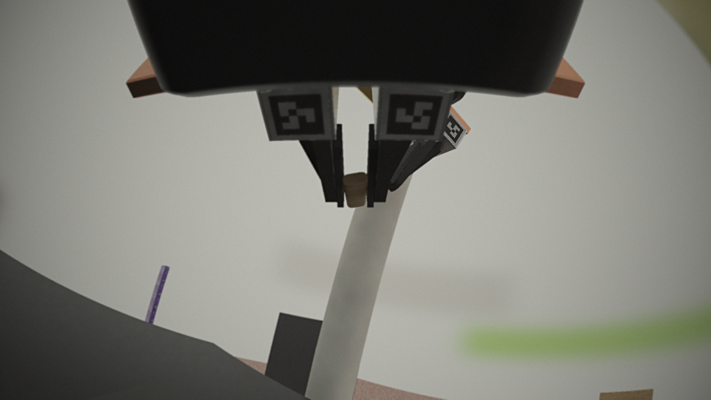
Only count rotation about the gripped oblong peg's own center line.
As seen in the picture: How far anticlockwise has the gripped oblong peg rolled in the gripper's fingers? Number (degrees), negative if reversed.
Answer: +9.9
